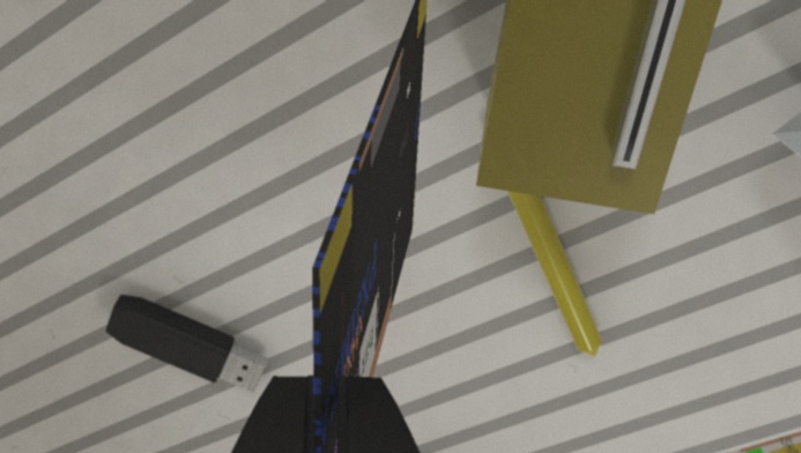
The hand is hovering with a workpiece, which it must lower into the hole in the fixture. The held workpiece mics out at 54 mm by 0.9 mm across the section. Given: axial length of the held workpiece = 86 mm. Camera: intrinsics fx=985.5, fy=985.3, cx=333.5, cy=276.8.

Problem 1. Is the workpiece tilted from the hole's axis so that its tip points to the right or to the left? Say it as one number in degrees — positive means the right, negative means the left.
2.1
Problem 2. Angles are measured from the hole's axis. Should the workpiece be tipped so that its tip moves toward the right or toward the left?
Its tip should move toward the left.
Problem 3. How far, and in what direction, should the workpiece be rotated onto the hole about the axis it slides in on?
3.8 degrees clockwise
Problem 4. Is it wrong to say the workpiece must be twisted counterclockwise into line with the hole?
Yes
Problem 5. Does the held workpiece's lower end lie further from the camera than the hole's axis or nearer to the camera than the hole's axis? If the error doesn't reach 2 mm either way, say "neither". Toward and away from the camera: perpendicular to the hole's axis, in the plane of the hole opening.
Further
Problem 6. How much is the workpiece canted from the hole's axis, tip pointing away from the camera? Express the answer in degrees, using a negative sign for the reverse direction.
-3.2
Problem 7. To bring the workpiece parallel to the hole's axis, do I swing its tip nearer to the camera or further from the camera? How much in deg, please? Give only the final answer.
Further, 3.2°
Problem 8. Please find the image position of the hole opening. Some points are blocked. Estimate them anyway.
[663, 31]
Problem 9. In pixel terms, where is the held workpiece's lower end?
[417, 114]
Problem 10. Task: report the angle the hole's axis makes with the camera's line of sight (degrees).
21.5°
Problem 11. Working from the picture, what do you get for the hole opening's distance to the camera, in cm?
19.6 cm
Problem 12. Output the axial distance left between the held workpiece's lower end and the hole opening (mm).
8.1 mm
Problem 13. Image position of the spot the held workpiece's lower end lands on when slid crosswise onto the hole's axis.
[667, 47]
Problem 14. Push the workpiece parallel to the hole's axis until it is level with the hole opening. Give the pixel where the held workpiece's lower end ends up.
[422, 96]
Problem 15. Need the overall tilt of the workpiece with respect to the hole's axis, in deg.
3.8°
